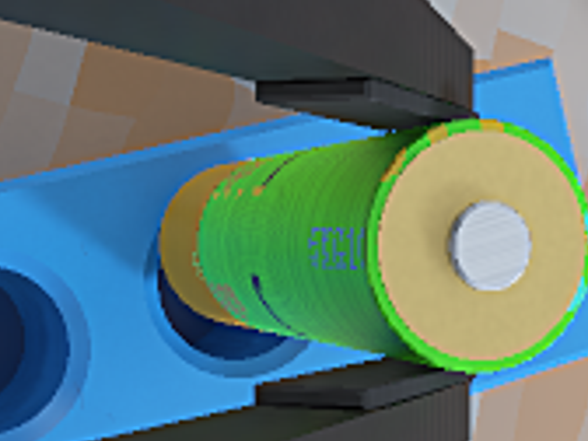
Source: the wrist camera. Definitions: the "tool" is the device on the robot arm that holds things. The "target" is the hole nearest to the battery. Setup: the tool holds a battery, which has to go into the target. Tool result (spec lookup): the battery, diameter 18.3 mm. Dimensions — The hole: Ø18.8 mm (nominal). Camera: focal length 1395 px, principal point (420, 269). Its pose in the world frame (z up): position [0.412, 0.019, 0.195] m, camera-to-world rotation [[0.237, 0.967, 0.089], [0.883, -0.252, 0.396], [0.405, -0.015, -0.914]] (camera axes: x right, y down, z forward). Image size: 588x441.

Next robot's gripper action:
Move the battery 4 mm toward the bottom of the picture and 1 mm further from the camera. Then push it straight in.
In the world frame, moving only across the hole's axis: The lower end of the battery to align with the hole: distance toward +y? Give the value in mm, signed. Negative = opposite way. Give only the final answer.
0
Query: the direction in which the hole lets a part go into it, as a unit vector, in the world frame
[0.00, 0.00, -1.00]
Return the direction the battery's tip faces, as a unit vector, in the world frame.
[-0.03, 0.02, -1.00]
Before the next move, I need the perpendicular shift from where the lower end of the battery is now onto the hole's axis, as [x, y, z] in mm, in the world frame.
[4.5, 0.2, 0.0]
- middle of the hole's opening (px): (240, 281)
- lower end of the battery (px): (237, 243)
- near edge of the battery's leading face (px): (158, 248)
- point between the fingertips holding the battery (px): (431, 245)
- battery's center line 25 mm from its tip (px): (307, 244)
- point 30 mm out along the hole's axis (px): (329, 278)
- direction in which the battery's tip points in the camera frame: [-0.39, -0.02, 0.92]
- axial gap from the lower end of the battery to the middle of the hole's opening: 3 mm
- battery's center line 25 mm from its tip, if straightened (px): (310, 235)
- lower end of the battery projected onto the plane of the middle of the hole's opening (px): (229, 244)
